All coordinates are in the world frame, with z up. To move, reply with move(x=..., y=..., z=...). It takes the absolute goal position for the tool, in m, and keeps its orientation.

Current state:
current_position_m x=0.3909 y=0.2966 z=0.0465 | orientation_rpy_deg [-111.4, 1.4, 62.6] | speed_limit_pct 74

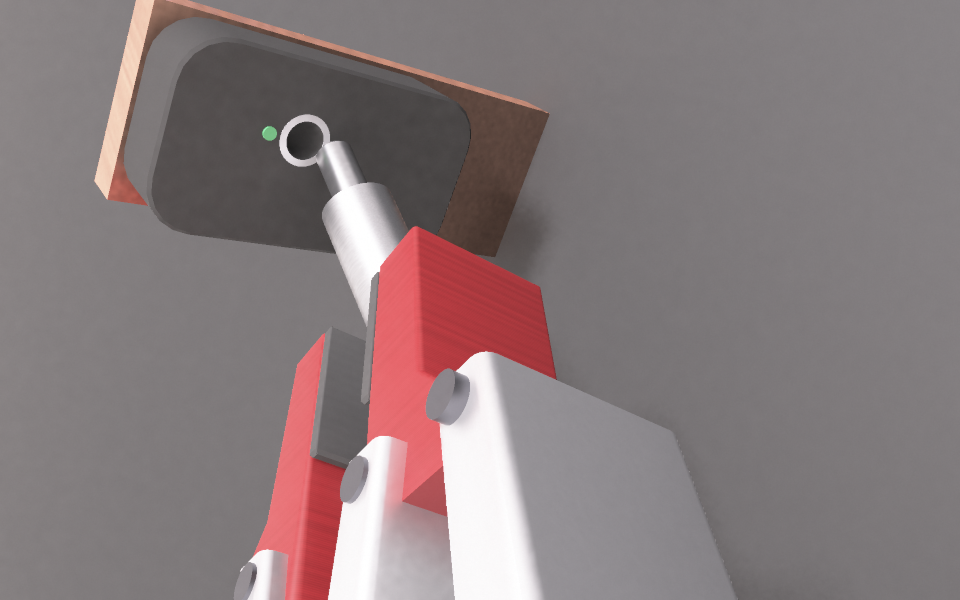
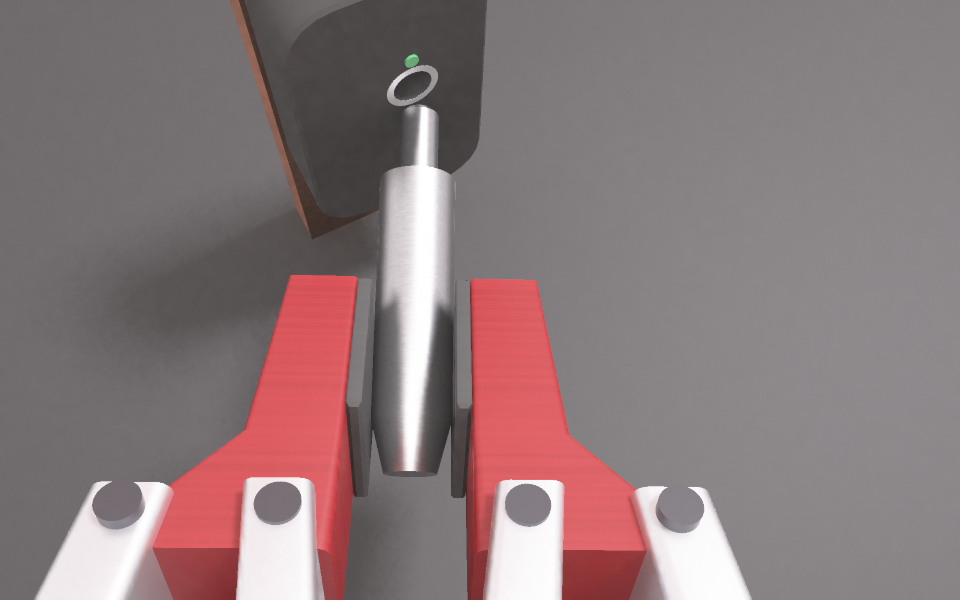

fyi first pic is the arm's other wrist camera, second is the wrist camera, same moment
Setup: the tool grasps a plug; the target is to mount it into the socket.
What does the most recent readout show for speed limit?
74%
